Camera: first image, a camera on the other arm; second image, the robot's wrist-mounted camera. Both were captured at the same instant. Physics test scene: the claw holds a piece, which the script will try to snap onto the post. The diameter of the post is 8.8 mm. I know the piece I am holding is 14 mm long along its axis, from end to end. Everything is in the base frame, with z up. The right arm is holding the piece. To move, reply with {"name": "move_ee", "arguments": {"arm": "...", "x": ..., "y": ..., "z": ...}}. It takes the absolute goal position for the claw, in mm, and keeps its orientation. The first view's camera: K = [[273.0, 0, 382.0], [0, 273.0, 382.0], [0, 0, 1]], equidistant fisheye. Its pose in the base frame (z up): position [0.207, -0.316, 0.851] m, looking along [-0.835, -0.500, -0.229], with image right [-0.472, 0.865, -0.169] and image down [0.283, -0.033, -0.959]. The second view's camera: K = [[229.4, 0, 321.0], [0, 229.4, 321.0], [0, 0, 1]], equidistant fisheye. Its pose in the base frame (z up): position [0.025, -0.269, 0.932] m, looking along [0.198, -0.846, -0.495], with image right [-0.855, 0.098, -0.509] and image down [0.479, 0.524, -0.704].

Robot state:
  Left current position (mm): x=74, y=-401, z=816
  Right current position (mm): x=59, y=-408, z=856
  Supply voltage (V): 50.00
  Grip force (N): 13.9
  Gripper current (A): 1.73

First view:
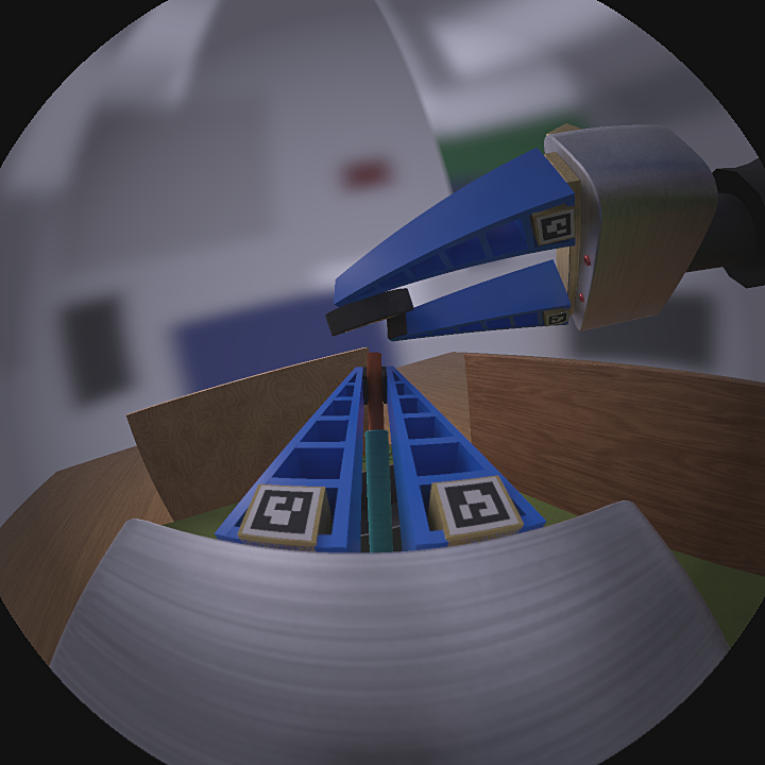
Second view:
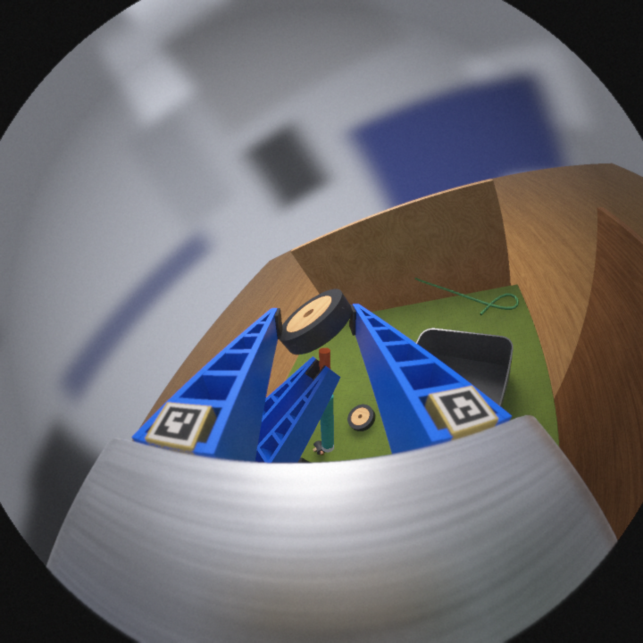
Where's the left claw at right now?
x=74, y=-401, z=816

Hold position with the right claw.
{"name": "move_ee", "arguments": {"arm": "right", "x": 59, "y": -408, "z": 856}}
